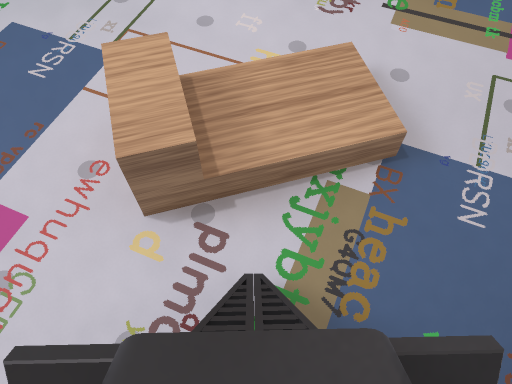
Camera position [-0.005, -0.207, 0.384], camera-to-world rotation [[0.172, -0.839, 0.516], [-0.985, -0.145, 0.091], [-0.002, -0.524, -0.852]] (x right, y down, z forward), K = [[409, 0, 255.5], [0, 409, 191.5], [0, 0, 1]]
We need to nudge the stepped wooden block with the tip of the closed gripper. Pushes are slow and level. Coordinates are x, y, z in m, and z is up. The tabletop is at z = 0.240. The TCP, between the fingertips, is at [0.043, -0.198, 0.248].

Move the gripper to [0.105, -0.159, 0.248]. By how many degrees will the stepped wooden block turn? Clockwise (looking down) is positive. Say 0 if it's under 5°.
28

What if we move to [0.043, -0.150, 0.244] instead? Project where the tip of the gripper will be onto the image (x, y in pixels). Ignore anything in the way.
[126, 261]

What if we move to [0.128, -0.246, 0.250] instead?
[394, 112]
